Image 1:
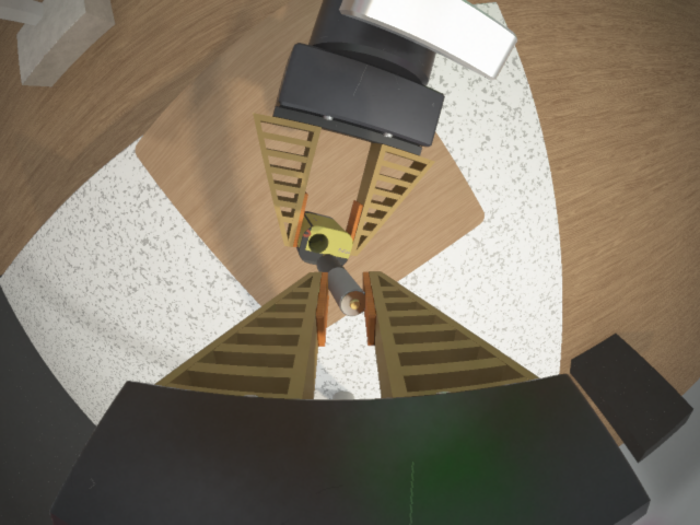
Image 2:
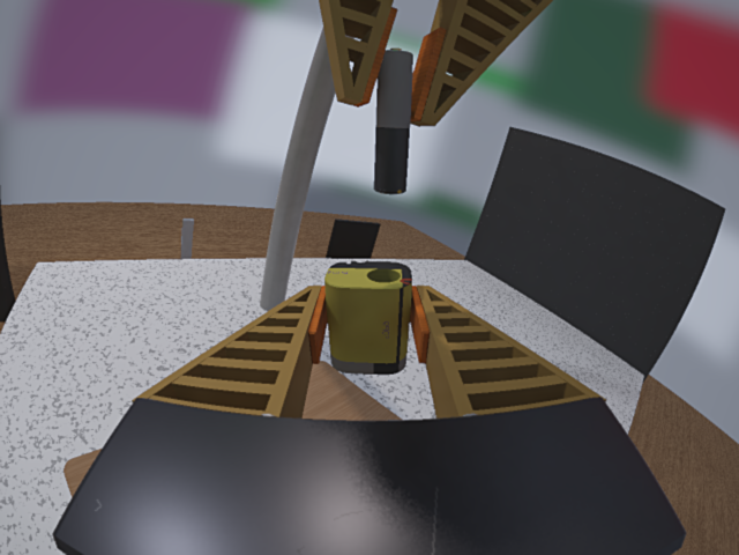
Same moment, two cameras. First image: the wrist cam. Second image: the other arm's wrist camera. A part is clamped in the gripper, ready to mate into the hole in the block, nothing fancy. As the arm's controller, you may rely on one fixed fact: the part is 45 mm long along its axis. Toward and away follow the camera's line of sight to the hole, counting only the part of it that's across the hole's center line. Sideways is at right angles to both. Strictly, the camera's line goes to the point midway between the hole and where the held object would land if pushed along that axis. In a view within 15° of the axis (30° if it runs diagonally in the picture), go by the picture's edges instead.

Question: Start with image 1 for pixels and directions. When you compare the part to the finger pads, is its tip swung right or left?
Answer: left
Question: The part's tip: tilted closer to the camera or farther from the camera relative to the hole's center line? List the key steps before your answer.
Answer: Tip at (327, 264)
30 mm back along its center line: (343, 288)
If it were straight, that would be at (344, 293)
The difference has a component of 4.8 px closer to the camera
At about 2.18 px/mm, that's 4.8 / 2.18 = 2.2 mm
Its back end leans asin(2.2 / 30) = 4° that way, so its tip points farther from the camera
So: farther
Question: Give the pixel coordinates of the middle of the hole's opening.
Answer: (318, 243)
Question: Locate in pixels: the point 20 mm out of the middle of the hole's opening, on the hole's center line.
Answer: (326, 256)
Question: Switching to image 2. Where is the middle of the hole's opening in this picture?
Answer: (383, 275)
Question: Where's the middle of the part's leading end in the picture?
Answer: (389, 190)
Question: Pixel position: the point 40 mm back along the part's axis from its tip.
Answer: (395, 65)
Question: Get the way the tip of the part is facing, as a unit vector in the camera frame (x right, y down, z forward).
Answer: [-0.03, 0.87, 0.49]
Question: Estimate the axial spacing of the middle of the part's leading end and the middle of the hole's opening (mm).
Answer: 29.3 mm
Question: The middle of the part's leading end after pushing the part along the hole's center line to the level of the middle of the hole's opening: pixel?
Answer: (388, 274)
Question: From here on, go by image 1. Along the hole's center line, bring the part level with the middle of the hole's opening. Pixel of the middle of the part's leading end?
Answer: (315, 244)
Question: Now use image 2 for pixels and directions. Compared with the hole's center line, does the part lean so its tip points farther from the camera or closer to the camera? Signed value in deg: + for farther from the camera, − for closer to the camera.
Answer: 4
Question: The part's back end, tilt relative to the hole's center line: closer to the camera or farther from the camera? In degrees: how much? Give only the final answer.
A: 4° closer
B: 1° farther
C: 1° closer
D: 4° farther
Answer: A
